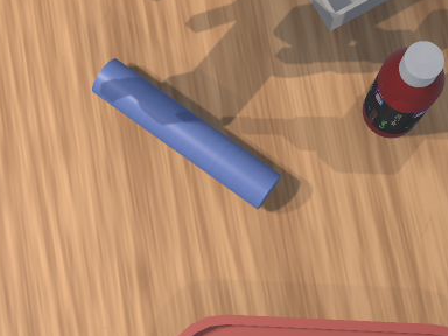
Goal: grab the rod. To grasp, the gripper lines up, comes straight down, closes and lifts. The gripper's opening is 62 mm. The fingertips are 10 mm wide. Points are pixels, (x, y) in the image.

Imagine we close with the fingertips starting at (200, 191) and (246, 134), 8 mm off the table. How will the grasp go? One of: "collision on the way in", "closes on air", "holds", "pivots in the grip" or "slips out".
holds
